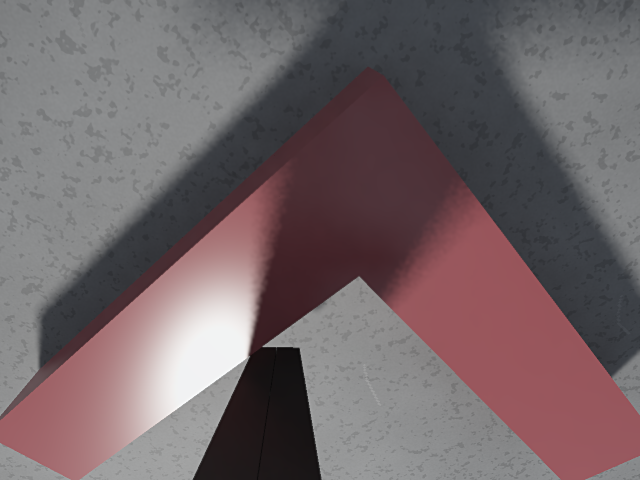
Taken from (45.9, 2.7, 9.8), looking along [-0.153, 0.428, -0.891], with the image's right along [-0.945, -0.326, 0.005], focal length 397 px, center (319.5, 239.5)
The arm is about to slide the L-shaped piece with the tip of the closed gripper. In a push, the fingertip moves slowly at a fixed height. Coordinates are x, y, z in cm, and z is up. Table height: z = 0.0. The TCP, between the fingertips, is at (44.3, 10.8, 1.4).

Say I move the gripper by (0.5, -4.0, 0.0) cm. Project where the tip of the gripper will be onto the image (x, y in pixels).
(306, 238)

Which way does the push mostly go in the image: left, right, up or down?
up

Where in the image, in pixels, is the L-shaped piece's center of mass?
(336, 319)

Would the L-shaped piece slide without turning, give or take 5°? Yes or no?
No
